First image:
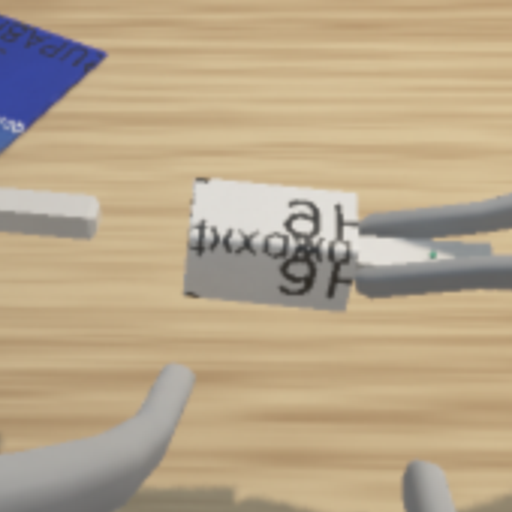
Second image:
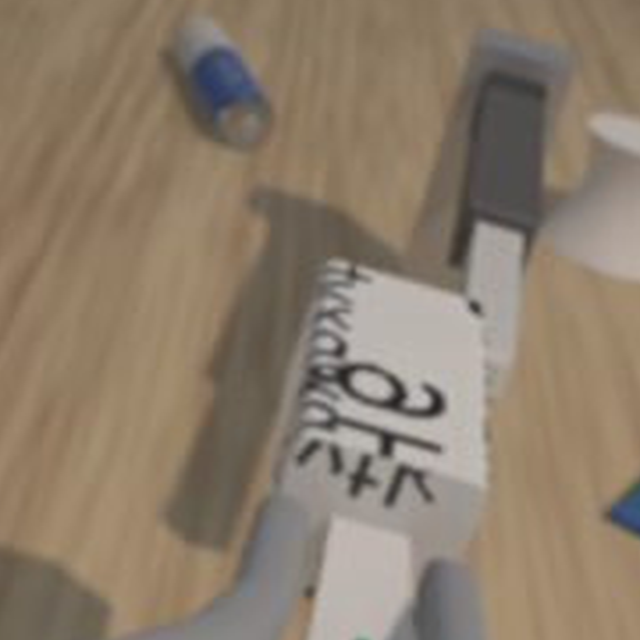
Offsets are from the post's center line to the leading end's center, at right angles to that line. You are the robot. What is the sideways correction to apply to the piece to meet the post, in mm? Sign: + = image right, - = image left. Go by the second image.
+8.4 mm
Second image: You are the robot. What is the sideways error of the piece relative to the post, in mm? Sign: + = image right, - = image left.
-8.4 mm
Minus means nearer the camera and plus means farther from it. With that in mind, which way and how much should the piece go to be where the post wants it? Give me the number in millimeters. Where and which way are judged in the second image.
+9.0 mm
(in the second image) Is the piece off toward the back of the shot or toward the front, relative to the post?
Toward the front
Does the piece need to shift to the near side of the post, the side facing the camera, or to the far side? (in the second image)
far
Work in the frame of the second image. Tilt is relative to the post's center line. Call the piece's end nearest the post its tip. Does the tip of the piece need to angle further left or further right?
Further right
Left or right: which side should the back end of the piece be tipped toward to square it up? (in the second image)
Left
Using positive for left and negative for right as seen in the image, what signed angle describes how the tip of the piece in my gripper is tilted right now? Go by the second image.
4.3°
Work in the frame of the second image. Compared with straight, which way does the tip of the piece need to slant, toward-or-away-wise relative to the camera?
Away from the camera
